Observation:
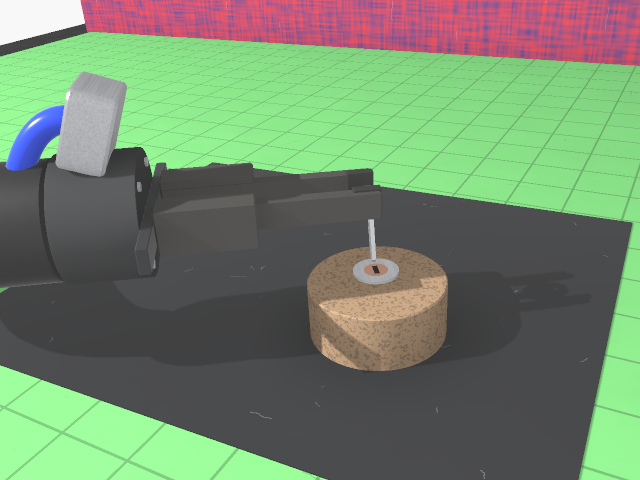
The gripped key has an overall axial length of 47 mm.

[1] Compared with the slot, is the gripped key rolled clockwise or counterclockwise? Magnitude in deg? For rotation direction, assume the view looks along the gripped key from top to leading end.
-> Hard to tell from this view: probably between 19° clockwise and 14° counterclockwise. A closer look or another angle would help.
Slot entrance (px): (375, 269)
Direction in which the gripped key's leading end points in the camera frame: [0.09, 0.88, 0.46]
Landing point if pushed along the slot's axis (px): (373, 270)
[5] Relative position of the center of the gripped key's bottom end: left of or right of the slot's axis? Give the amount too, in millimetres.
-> 1.5 mm left
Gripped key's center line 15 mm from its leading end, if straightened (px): (372, 238)
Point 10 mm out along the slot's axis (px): (375, 254)
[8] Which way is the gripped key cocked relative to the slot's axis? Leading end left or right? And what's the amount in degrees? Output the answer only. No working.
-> 2° right
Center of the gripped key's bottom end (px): (373, 261)
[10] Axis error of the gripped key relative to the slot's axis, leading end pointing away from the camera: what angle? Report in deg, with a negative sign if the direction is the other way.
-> -1
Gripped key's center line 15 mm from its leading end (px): (371, 238)
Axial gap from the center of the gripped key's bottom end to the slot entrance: 6.1 mm
